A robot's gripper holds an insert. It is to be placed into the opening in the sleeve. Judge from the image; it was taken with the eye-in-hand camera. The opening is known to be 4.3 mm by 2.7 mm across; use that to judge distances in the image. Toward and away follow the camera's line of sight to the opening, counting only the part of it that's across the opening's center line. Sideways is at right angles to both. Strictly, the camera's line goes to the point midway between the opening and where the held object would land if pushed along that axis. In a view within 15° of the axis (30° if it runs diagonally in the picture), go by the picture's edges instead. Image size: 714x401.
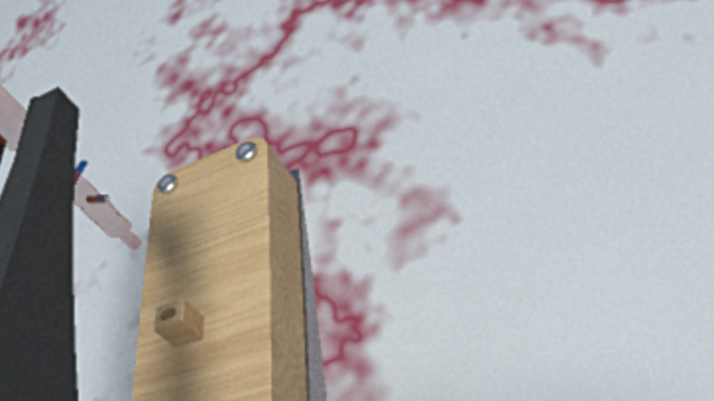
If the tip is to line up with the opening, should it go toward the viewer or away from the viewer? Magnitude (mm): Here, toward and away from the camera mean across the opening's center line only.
7 mm toward
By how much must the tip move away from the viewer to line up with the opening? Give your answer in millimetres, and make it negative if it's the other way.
-7
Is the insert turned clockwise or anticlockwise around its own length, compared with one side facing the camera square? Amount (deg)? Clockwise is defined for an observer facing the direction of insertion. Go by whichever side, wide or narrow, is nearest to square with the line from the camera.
Can't tell exactly from this view: somewhere between 18° anticlockwise and 58° anticlockwise. A closer look or another angle would help.
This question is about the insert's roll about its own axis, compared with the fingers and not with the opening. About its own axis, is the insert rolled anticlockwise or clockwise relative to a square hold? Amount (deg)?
Hard to tell from this view: probably between 50° clockwise and 10° clockwise. I'd look again from closer, or from another side.
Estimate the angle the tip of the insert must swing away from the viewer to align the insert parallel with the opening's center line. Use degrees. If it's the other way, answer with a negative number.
+3
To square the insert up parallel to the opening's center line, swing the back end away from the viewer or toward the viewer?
toward
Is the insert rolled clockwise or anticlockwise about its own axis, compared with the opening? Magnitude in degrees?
Can't tell exactly from this view: somewhere between 36° clockwise and 4° anticlockwise. A closer look or another angle would help.
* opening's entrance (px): (168, 313)
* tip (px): (135, 245)
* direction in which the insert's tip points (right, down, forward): [0.55, 0.61, 0.57]
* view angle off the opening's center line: 48°
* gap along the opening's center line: 14 mm
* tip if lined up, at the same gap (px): (130, 280)
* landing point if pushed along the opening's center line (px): (171, 279)
